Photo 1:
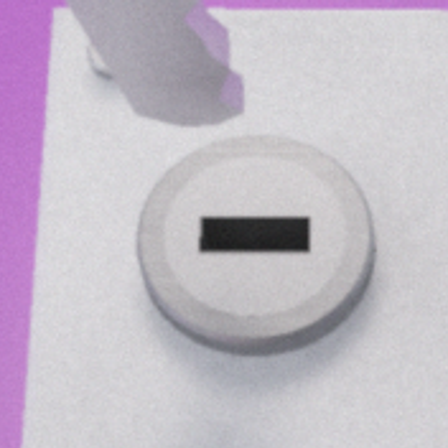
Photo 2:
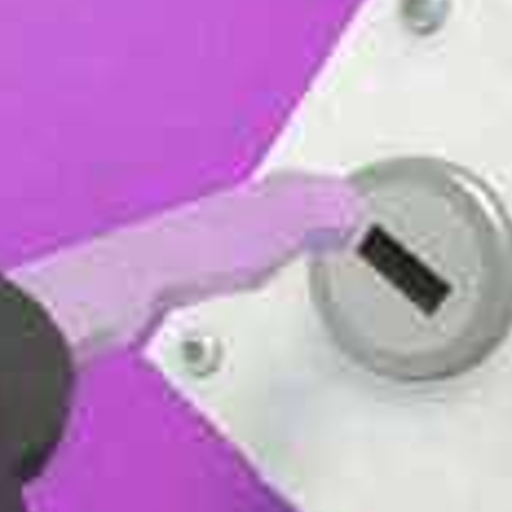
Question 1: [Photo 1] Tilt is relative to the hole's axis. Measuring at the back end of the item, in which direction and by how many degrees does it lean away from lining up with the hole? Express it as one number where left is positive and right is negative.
+4°
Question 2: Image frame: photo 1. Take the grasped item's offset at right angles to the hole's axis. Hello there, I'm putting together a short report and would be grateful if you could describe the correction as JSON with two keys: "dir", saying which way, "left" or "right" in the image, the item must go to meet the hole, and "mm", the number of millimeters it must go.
{"dir": "right", "mm": 2}
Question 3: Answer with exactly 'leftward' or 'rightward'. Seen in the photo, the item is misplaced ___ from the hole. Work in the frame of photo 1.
leftward
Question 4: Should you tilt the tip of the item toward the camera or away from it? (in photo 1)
toward
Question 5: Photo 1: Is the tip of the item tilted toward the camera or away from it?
away
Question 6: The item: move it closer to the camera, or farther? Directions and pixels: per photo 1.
Closer
